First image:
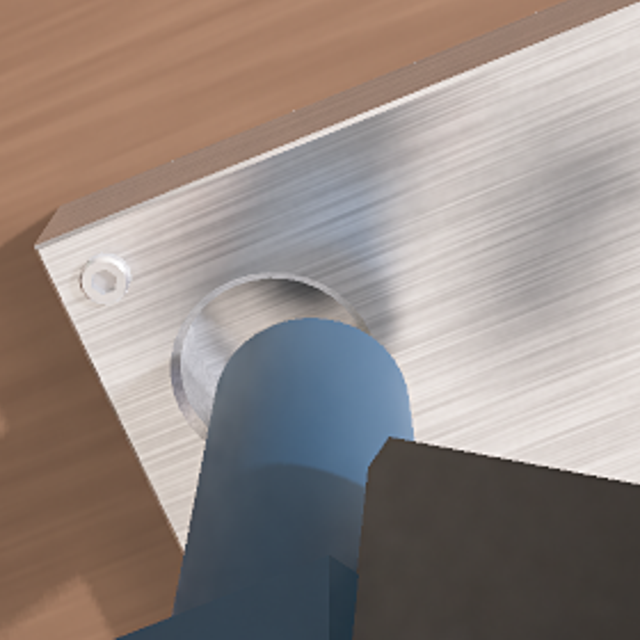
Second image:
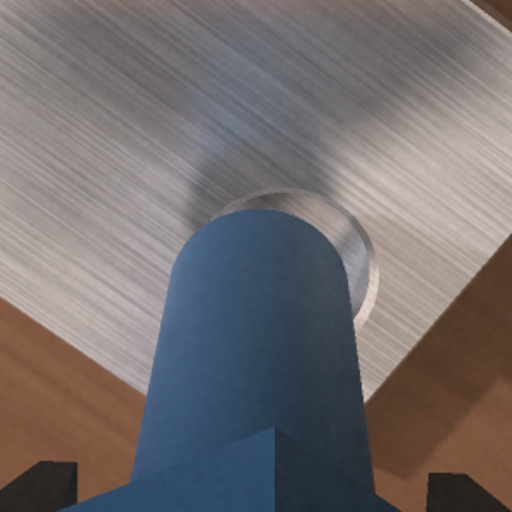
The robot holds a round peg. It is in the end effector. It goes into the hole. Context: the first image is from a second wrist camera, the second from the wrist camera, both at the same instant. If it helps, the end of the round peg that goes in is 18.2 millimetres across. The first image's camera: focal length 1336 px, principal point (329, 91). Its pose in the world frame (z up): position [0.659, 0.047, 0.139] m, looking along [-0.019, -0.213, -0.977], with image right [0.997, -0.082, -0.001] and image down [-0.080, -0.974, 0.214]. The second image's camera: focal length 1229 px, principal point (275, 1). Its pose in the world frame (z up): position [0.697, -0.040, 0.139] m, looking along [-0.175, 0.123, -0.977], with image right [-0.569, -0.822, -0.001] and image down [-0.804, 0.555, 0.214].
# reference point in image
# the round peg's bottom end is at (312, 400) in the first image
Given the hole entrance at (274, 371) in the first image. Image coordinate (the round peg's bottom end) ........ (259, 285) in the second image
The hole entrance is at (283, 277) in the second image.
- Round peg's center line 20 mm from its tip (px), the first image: (308, 511)
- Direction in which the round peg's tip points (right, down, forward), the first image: [0.00, -0.21, 0.98]
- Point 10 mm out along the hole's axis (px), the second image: (284, 320)
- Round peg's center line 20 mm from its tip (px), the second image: (255, 386)
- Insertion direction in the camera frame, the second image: [0.00, -0.21, 0.98]
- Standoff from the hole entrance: 8.2 mm
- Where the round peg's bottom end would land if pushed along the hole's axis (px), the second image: (260, 251)
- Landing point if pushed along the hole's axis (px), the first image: (313, 364)

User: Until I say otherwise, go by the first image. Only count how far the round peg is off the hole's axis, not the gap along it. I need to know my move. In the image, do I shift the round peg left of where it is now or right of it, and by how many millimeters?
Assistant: Left of it, 3.8 mm

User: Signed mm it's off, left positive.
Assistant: -3.8 mm

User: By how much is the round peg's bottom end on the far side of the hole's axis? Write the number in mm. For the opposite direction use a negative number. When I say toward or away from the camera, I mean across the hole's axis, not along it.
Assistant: -1.0
